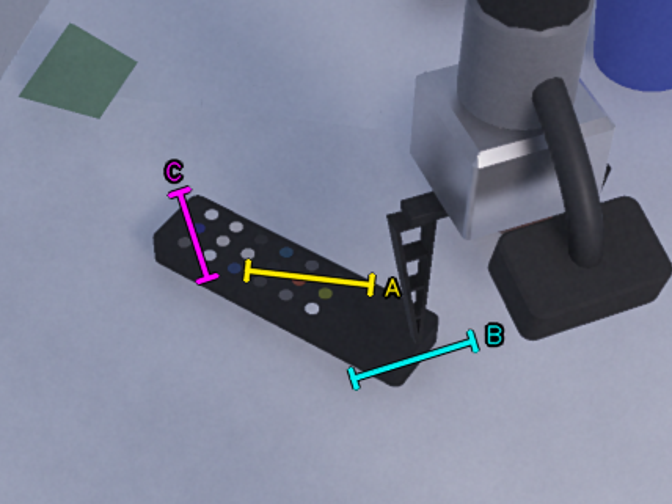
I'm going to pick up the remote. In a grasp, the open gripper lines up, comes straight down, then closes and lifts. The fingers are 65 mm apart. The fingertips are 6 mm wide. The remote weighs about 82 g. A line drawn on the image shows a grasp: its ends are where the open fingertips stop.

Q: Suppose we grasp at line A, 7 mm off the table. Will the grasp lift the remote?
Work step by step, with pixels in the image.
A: Open fingertips: (247, 270) and (371, 284)
Way in: a finger hits the remote at (246, 264).
Answer: No.
